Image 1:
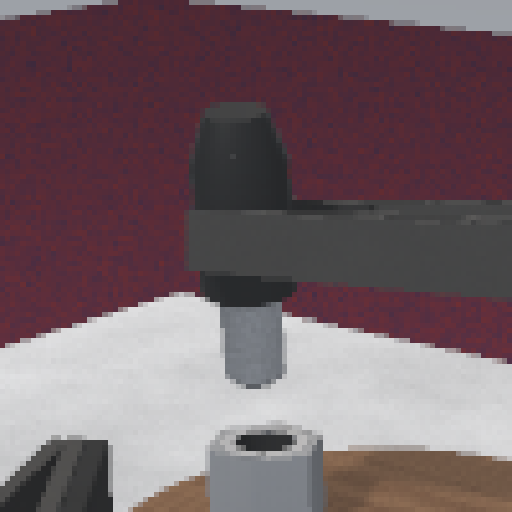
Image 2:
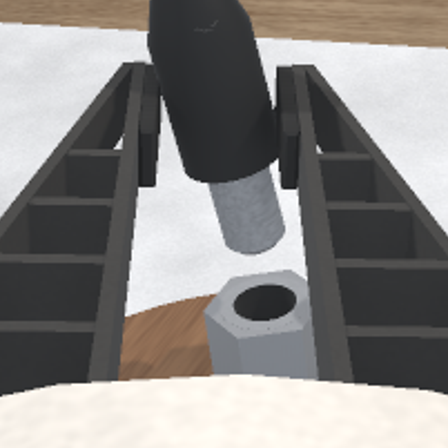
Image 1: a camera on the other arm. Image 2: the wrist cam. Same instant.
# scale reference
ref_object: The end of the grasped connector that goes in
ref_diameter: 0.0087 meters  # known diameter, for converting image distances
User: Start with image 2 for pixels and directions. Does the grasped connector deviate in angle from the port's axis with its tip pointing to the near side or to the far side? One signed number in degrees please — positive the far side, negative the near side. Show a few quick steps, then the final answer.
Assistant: If it were straight, the grasped connector would be seen about 58° from end-on
It's seen about 59° from end-on
Its top leans 59 - 58 = 1° to the far side, so its tip points to the near side
Answer: -1
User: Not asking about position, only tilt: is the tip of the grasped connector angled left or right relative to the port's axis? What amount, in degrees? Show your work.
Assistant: Tip at (257, 242)
30 mm back along its center line: (203, 50)
If it were straight, that would be at (229, 46)
The difference has a component of 26.4 px left
At about 7.7 px/mm, that's 26.4 / 7.7 = 3.4 mm
Its top leans asin(3.4 / 30) = 7° that way, so its tip points right
Answer: 7° right
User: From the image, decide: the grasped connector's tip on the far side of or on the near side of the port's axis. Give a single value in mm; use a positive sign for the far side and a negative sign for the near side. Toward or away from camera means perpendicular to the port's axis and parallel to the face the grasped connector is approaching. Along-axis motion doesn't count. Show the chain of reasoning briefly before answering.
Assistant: Image 2: tip at (257, 242), port at (264, 302)
Image 1: tip at (256, 379), port at (265, 441)
Let g be the gap along the axis, d the offset away from image 2's camera, and s the offset to the right in image 2
s ≈ 0.1 mm
In image 2 it looks 8.3 mm out along the axis: 0.83 g + 0.56 d = 8.3
In image 1 it looks -1.0 mm across the axis (right is positive): -0.97 d + 0.25 s = -1.0
Solving: g = 9.3 mm, d = 1.1 mm
Answer: 1.1
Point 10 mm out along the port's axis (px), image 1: (262, 376)
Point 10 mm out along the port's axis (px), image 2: (256, 242)
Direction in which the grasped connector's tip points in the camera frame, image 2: [0.25, 0.87, 0.42]
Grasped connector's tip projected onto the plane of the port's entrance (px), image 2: (264, 298)
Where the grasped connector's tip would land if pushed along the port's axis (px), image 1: (258, 441)
